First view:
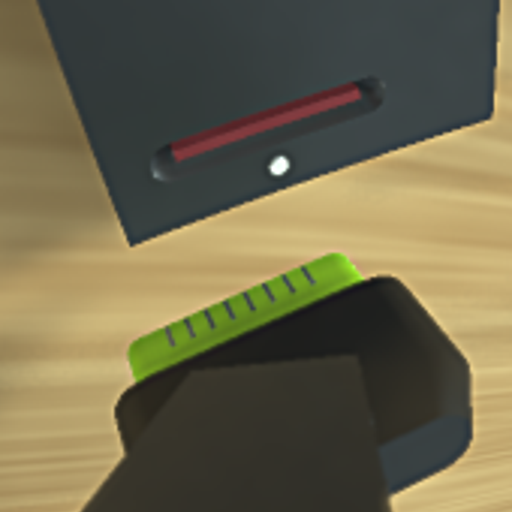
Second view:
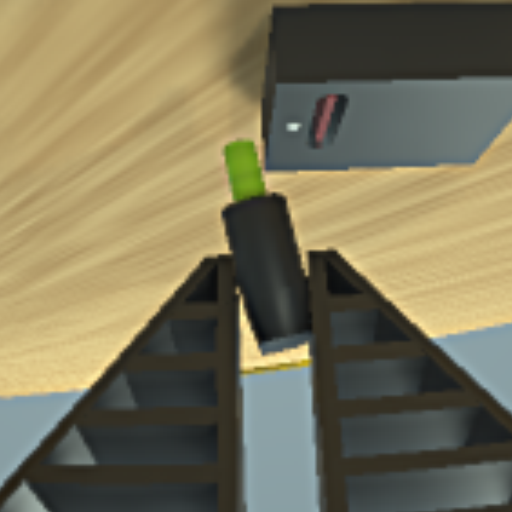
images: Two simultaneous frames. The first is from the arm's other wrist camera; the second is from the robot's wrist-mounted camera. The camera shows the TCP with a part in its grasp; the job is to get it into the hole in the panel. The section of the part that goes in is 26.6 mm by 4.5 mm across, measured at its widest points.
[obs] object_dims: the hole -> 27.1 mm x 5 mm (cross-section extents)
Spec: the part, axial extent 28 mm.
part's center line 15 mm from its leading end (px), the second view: (264, 260)
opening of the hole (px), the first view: (271, 127)
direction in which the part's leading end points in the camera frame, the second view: [-0.23, -0.91, 0.35]

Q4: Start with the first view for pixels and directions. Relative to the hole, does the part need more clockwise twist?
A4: Yes.

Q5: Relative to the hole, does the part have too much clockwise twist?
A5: No.
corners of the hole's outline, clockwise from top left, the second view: (318, 95), (350, 94), (331, 147), (304, 148)
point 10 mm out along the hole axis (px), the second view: (329, 181)
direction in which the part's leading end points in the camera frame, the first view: [-0.35, -0.59, 0.73]
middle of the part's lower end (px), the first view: (239, 309)

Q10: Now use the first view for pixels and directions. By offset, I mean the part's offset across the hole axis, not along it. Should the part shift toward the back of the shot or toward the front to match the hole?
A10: Toward the front

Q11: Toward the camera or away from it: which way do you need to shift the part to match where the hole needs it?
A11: Toward
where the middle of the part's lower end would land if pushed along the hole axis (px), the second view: (239, 105)
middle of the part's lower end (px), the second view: (241, 166)
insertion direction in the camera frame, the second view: [-0.03, -0.93, 0.36]

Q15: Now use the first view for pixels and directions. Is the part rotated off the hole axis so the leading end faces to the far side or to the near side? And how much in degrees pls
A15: 10.8° to the far side
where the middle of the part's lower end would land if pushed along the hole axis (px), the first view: (212, 252)
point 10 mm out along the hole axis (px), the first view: (308, 181)
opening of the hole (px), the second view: (325, 123)
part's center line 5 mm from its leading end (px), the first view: (253, 336)

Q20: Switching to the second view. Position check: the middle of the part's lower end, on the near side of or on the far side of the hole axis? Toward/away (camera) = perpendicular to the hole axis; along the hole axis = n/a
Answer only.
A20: near side

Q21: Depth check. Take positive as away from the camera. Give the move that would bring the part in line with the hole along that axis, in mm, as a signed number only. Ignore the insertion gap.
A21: +10.9
